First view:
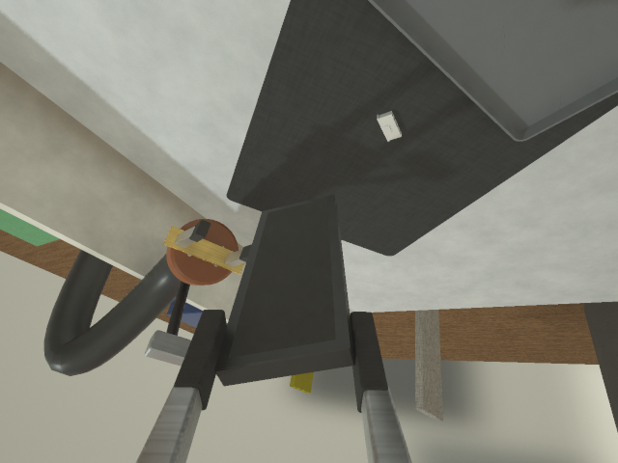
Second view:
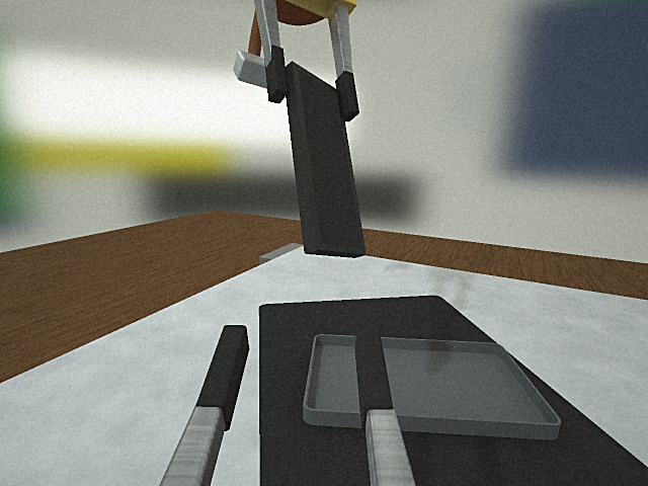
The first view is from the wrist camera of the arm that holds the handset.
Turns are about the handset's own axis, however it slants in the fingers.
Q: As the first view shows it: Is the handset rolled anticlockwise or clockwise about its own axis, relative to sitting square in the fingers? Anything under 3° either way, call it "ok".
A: anticlockwise
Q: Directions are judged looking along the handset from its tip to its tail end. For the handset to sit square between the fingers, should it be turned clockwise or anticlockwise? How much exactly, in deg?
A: anticlockwise, 16°
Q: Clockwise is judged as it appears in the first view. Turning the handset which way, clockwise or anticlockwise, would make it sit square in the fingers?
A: clockwise
